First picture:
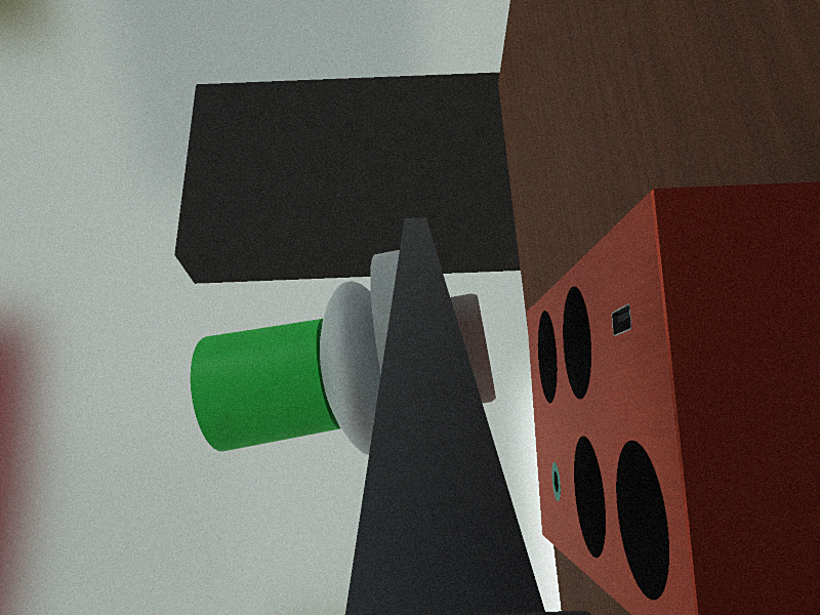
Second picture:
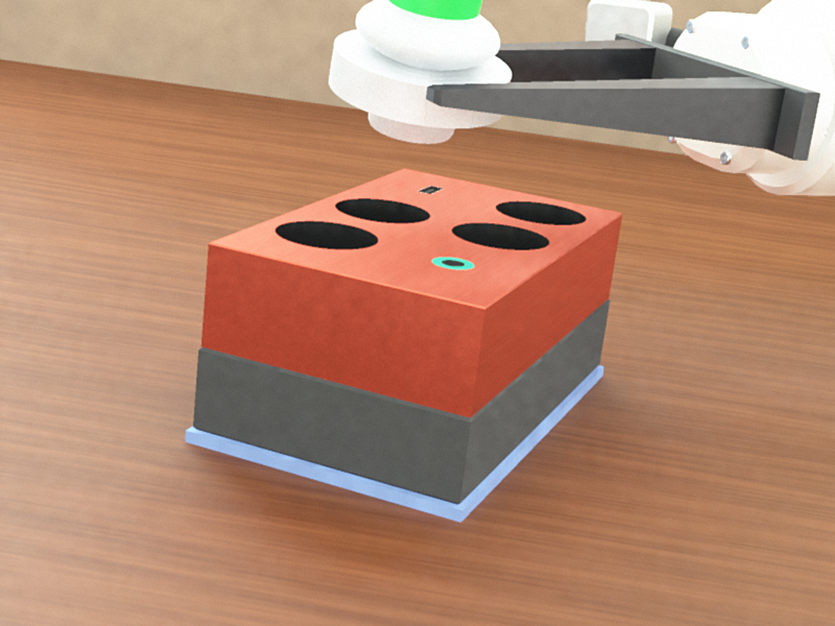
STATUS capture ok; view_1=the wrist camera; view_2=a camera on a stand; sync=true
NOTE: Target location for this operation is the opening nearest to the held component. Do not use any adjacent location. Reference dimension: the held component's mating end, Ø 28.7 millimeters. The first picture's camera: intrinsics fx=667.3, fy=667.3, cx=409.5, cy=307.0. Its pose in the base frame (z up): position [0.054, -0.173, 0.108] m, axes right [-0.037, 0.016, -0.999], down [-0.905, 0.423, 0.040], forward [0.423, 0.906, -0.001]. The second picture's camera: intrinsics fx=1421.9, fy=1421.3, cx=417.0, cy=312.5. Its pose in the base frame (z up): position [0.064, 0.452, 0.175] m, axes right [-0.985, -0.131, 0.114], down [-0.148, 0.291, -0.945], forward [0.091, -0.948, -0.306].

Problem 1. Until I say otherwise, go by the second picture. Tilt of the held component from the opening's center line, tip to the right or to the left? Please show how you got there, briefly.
Tip at (410, 127)
30 mm back along its center line: (426, 40)
If it were straight, that would be at (420, 36)
The difference has a component of 6.1 px to the right
At about 3.1 px/mm, that's 6.1 / 3.1 = 2.0 mm
Its back end leans asin(2.0 / 30) = 4° that way, so its tip points to the left
=> Left
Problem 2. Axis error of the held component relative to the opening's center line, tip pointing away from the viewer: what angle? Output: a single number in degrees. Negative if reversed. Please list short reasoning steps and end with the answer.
If it were straight, the held component would be seen about 79° from end-on
It's seen about 71° from end-on
Its back end leans 79 - 71 = 8° toward the viewer, so its tip points away from the viewer
=> 8
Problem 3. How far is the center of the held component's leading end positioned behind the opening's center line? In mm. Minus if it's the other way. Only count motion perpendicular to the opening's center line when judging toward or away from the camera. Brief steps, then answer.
The second picture: tip at (410, 127), opening at (382, 210)
The first picture: tip at (486, 346), opening at (576, 342)
Let g be the gap along the axis, d the offset away from the second picture's camera, and s the offset to the right in the second picture
s ≈ 5.9 mm
In the second picture it looks 28.2 mm out along the axis: 0.97 g + 0.24 d = 28.2
In the first picture it looks 0.1 mm across the axis (down is positive): -0.48 d + 0.88 s = 0.1
Solving: g = 26.4 mm, d = 10.6 mm
=> 10.6
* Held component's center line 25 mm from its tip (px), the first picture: (393, 362)
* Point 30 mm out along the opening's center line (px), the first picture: (468, 346)
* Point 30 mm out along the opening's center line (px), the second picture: (392, 120)
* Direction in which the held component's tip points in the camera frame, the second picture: [-0.18, 0.88, 0.45]
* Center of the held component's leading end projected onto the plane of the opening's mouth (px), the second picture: (401, 205)
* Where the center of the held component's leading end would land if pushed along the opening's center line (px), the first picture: (587, 342)
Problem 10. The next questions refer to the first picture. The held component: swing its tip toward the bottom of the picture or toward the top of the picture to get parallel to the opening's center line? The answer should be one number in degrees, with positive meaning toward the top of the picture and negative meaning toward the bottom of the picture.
-8
